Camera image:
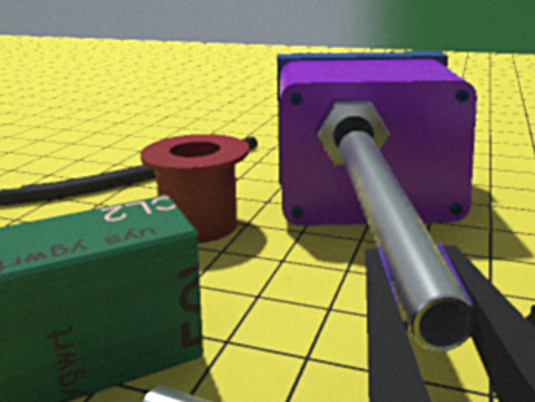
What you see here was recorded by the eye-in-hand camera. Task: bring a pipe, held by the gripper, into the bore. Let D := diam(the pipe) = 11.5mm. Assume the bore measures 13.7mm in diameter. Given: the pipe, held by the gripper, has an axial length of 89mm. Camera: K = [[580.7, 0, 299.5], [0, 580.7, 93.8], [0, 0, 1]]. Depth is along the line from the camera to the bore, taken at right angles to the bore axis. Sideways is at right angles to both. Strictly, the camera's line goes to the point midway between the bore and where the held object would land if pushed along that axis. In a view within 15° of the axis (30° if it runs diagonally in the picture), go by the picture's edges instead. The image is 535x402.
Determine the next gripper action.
Swing the pipe's rear end 2° nearer to the camera, pivoting on its leading end. Shift the pipe 1.6 mm nearer to the camera. Then push it straight in.

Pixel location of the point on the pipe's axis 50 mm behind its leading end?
(392, 219)

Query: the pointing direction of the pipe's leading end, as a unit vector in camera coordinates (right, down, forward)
[-0.07, -0.25, 0.97]

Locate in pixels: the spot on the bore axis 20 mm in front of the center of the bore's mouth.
(361, 155)

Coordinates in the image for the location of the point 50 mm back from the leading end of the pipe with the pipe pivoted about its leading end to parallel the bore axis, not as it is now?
(383, 214)

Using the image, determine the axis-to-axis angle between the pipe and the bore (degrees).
3°
